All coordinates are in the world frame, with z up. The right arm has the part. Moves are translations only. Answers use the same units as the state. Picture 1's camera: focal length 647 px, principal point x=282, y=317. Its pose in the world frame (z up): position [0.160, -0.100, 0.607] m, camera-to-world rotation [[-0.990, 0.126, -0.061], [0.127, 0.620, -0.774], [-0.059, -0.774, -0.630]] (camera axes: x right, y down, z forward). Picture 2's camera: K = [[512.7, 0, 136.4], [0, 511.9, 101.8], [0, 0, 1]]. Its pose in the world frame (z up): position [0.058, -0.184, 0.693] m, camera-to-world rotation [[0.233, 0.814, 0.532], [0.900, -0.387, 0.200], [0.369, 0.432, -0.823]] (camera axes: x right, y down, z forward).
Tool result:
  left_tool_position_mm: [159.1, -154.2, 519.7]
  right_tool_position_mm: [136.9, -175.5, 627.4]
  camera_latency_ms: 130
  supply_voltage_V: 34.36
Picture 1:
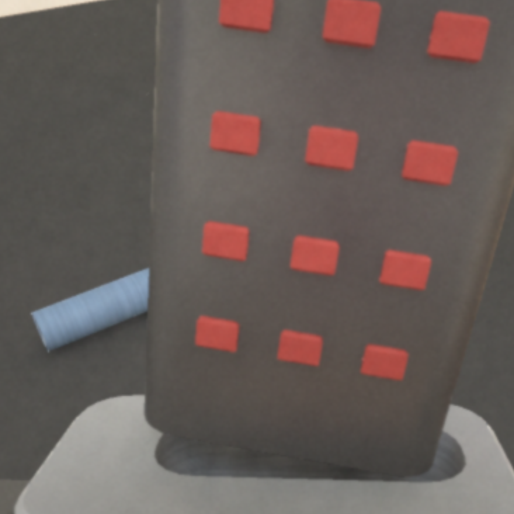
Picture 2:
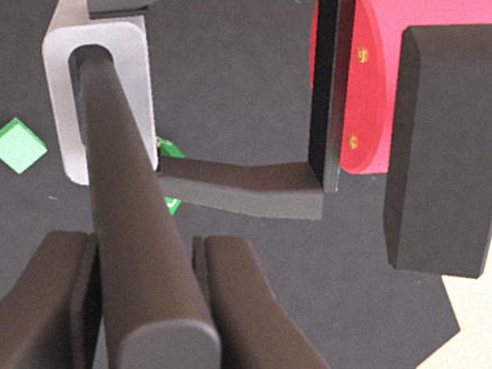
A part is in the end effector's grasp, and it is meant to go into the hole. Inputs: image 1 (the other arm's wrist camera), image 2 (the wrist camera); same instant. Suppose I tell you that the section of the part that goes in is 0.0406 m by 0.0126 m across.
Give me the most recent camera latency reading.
130 ms
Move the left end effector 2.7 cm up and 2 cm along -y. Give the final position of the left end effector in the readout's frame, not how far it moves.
[159.1, -174.2, 546.7]
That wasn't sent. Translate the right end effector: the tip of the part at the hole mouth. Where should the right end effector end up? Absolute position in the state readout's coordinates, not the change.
[134.2, -174.8, 623.8]
